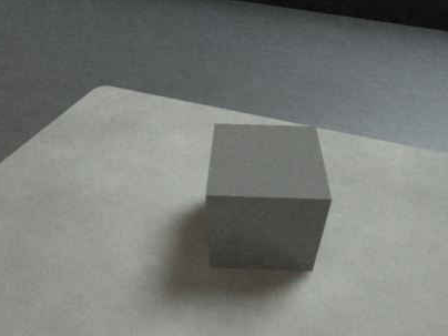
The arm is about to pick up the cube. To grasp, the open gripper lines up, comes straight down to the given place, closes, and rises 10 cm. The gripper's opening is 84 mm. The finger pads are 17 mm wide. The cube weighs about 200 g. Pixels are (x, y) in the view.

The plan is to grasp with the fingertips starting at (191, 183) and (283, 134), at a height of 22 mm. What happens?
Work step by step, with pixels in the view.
Way in: clear.
The fingers overlap it by 38 mm from their tips.
They meet a corner or a slope.
That's too steep for friction to hold.
Answer: It slips out as the fingers close.
